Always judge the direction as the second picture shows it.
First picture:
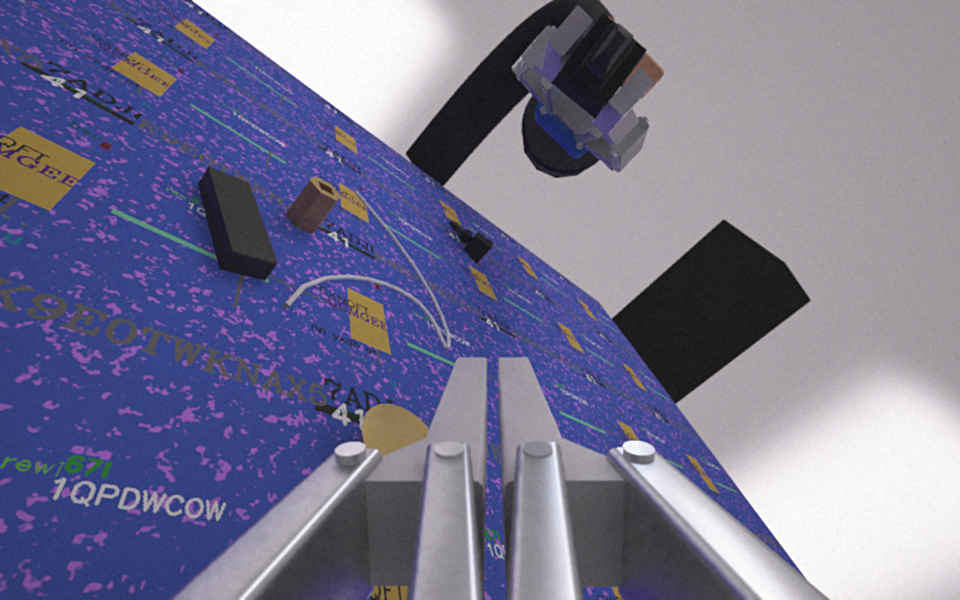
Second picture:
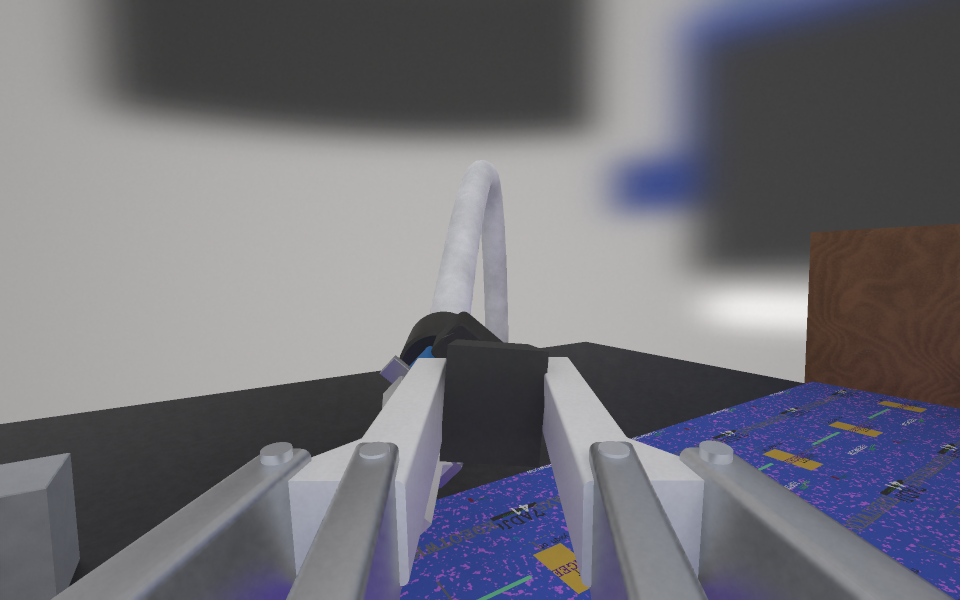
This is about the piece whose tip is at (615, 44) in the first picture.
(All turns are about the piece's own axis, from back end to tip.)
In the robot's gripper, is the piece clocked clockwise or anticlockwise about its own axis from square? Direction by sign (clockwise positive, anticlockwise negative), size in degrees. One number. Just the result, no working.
5
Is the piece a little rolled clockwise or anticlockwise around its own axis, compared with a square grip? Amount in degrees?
Clockwise, 5°
